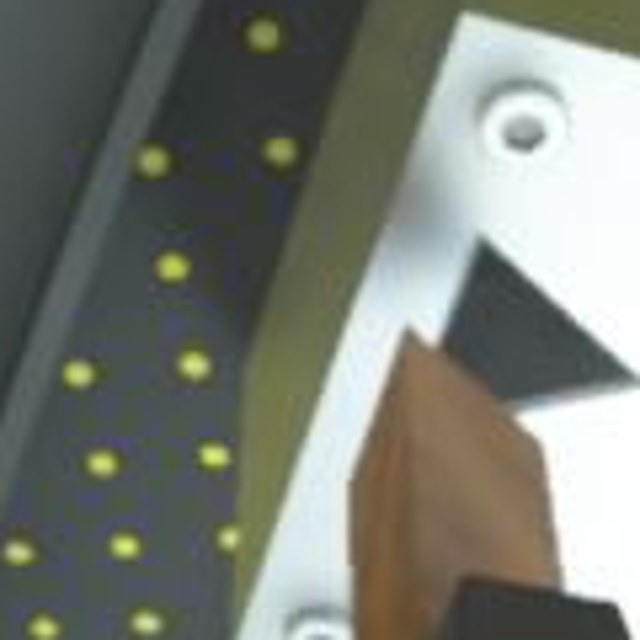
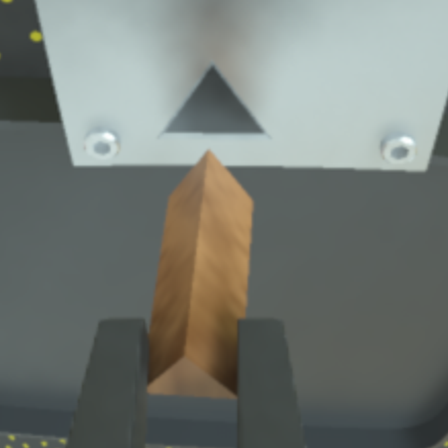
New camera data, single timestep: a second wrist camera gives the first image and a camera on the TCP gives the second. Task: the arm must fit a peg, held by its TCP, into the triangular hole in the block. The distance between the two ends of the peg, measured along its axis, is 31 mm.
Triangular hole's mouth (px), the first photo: (511, 355)
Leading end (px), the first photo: (433, 417)
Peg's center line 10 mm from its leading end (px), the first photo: (440, 527)
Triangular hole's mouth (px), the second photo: (213, 114)
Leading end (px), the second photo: (210, 182)
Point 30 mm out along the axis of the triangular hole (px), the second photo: (204, 287)
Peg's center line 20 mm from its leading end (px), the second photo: (196, 302)
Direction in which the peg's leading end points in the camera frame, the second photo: [0.07, -0.85, 0.52]
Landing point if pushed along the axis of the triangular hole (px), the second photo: (212, 142)
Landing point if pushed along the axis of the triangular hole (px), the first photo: (427, 332)
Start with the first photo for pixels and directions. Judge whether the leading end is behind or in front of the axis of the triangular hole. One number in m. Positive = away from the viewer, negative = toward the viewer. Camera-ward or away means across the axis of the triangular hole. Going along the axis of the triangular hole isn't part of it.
-0.0024
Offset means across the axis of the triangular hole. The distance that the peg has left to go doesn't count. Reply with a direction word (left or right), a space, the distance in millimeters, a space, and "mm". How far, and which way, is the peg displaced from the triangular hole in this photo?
left 5.1 mm
